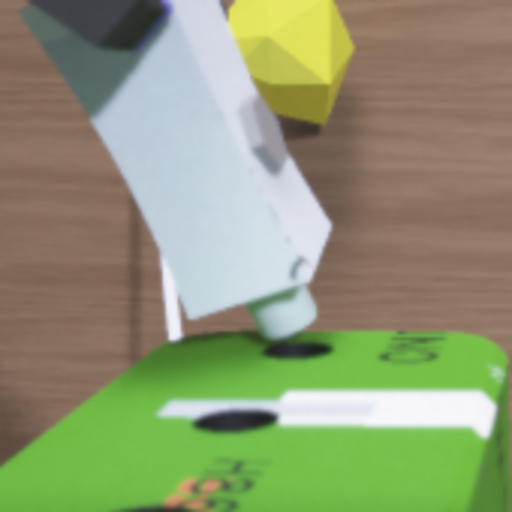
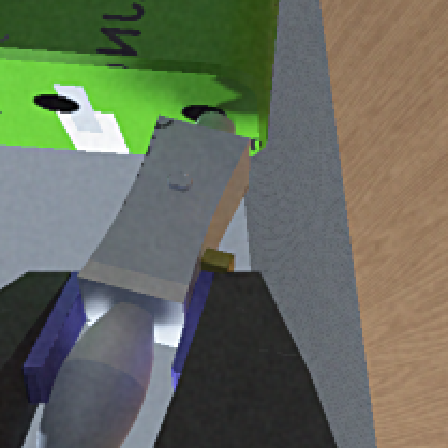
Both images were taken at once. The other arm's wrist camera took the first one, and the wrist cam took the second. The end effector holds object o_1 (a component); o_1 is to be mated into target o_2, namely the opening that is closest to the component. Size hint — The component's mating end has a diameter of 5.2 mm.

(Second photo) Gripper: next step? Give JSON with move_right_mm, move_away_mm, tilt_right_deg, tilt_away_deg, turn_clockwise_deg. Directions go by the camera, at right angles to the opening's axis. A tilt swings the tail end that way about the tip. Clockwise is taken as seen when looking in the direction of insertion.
{"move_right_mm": -1.9, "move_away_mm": 1.2, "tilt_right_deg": 14, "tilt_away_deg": 17, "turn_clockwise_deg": 0}
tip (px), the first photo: [290, 323]
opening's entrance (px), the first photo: [298, 350]
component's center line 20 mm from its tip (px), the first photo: [173, 96]
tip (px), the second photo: [217, 125]
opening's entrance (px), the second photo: [204, 114]
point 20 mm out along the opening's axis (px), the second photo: [187, 259]
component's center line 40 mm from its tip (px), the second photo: [94, 402]
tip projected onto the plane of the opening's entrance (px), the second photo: [218, 112]
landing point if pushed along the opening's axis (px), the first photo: [292, 344]
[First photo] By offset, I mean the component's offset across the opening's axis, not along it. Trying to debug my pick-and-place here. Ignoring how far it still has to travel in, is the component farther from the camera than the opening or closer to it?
Farther
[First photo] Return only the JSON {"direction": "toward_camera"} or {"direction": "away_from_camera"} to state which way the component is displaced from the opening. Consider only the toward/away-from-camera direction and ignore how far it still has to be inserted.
{"direction": "away_from_camera"}
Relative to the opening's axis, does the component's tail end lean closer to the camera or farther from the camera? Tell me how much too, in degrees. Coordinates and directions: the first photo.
closer, 8°
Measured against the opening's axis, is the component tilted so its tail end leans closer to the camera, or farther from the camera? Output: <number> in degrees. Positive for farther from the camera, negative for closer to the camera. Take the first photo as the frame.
-8
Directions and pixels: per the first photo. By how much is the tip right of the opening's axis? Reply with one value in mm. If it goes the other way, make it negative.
-0.5
